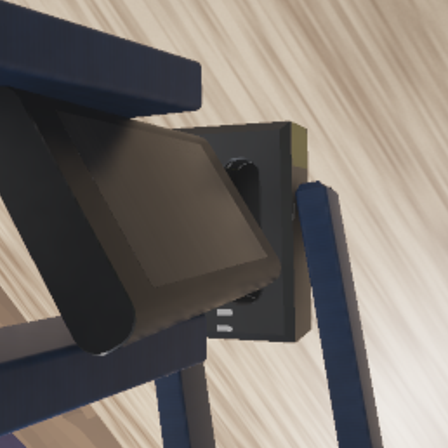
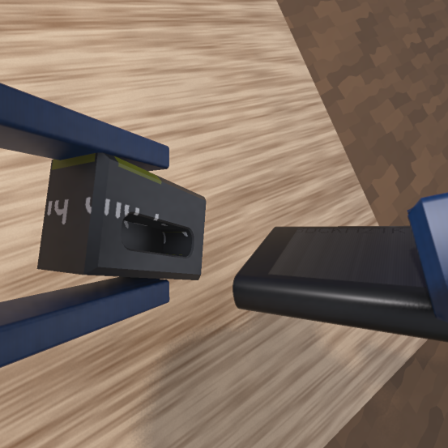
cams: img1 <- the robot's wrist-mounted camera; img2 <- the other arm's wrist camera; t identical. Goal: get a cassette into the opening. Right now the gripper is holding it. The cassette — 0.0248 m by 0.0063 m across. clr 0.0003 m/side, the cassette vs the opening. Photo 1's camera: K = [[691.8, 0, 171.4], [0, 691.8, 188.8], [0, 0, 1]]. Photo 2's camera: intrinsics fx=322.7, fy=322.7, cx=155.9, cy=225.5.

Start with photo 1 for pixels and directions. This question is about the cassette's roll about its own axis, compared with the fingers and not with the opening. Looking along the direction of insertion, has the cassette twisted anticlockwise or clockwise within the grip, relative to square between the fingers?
anticlockwise
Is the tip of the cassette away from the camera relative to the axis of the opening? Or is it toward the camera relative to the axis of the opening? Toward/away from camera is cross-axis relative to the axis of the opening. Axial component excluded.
toward
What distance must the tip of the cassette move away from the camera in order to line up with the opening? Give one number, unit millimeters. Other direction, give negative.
4
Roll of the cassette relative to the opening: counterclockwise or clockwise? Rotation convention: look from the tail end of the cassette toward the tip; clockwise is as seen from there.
counterclockwise
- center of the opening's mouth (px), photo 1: (240, 231)
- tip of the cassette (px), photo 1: (226, 210)
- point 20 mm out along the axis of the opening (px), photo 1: (201, 236)
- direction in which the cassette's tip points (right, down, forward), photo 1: [0.38, 0.02, 0.92]
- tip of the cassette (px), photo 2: (259, 262)
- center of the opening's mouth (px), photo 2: (162, 237)
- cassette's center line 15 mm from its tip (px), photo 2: (352, 268)
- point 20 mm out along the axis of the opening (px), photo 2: (251, 239)
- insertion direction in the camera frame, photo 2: [-0.79, 0.01, 0.62]
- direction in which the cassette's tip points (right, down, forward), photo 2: [-0.79, 0.01, 0.62]
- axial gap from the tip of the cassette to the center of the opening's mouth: 20 mm
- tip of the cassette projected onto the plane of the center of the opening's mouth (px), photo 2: (171, 257)
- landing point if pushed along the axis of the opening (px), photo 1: (262, 209)
